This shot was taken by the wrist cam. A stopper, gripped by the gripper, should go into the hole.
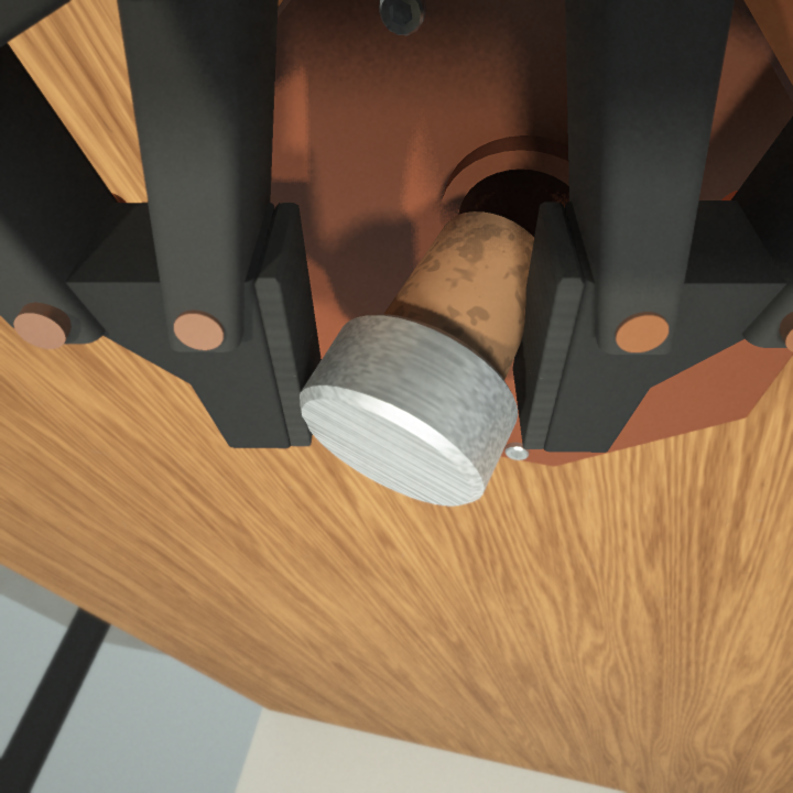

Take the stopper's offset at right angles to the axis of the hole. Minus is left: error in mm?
-3 mm

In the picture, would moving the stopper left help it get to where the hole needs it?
No

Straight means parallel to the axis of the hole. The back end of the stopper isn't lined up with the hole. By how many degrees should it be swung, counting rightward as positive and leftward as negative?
+13°

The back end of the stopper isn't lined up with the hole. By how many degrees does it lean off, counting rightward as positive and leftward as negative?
-13°

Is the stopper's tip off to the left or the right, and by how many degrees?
The right, 13°

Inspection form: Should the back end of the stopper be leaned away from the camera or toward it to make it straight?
The back end should be leaned 8° toward the camera.

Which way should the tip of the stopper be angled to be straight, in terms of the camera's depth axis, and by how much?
Away from the camera, 8°

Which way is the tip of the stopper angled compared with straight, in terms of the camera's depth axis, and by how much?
Toward the camera, 8°
